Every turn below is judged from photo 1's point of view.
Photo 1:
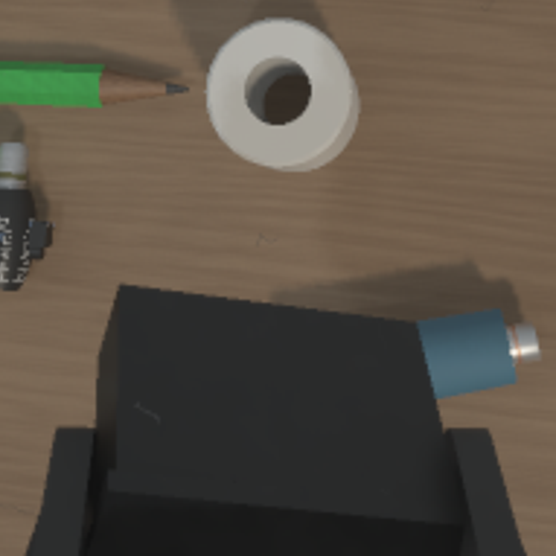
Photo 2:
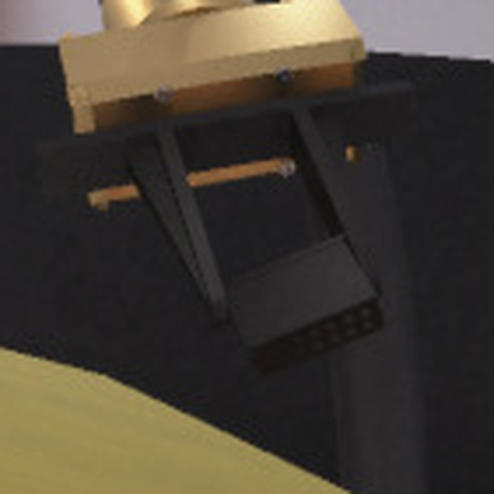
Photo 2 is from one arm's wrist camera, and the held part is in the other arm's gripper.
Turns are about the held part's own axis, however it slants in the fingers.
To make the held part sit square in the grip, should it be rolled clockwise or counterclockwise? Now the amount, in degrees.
Counterclockwise, 13°
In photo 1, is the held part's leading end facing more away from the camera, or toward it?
Away
